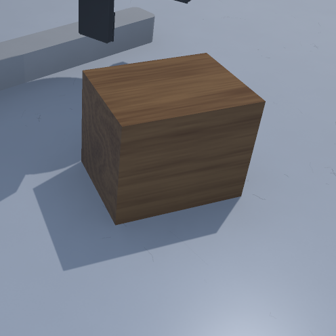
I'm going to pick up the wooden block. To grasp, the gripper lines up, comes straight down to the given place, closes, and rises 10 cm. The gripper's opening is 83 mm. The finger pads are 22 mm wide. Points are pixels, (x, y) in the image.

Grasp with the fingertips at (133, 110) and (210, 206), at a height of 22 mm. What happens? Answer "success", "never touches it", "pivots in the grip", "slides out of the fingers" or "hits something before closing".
success
